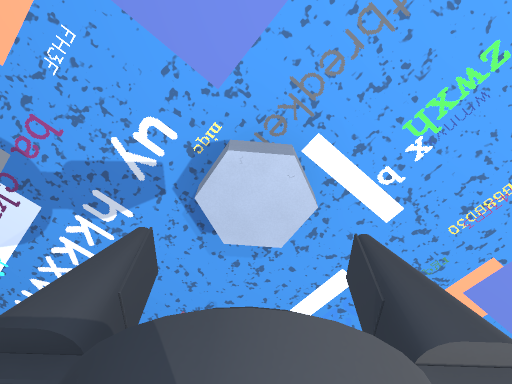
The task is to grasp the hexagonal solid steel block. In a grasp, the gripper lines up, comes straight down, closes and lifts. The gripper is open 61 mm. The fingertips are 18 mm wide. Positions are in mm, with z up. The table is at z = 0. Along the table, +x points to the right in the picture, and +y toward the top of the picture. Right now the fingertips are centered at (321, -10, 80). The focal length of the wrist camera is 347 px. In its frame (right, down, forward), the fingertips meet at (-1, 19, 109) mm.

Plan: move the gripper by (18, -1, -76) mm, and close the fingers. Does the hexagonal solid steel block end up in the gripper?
No.

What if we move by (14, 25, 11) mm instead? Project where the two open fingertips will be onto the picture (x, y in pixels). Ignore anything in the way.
(186, 198) and (428, 206)

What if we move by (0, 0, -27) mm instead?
(174, 205) and (333, 210)

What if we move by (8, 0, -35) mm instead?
(199, 196) and (351, 200)

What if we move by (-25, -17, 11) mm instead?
(74, 316) and (270, 322)

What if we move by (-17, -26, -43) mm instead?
(151, 236) and (284, 240)

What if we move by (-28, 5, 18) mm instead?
(29, 279) and (262, 286)

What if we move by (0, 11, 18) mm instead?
(130, 259) and (371, 266)

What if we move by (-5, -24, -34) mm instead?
(172, 244) and (313, 249)
